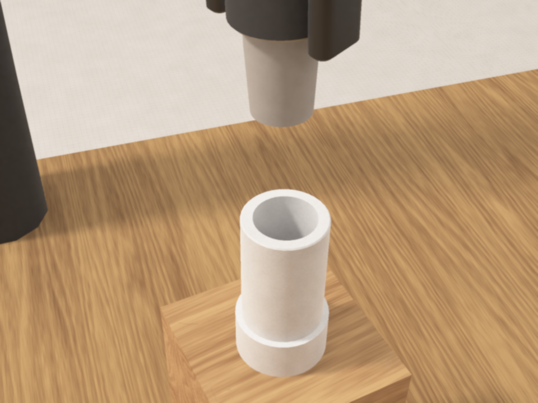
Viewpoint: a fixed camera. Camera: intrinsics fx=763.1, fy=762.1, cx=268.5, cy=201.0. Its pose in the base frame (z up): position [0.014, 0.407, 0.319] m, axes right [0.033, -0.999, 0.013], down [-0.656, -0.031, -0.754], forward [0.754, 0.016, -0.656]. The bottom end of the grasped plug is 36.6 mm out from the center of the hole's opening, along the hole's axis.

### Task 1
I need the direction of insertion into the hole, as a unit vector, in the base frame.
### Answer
[0.00, 0.00, -1.00]
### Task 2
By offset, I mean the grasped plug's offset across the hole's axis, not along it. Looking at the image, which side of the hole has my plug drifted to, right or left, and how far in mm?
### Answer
Left, 2.0 mm
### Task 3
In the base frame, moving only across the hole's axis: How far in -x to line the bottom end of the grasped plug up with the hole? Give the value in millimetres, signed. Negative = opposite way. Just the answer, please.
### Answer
1.8
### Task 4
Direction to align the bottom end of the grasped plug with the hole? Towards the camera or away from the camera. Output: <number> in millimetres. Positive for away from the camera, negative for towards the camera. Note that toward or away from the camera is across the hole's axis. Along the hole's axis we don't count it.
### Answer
-1.8
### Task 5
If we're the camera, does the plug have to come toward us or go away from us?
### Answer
toward us
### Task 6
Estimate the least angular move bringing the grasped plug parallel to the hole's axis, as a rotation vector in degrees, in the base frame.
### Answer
[2, -1, 0]
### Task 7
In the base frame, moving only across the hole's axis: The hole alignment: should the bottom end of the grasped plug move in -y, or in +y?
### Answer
-y
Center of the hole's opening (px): [285, 217]
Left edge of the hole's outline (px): [252, 216]
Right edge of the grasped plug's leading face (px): [313, 109]
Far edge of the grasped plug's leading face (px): [282, 92]
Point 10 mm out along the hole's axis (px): [286, 191]
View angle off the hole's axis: 48°
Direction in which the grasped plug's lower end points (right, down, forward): [0.01, 0.77, 0.64]
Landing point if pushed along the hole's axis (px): [278, 213]
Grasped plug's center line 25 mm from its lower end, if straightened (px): [284, 22]
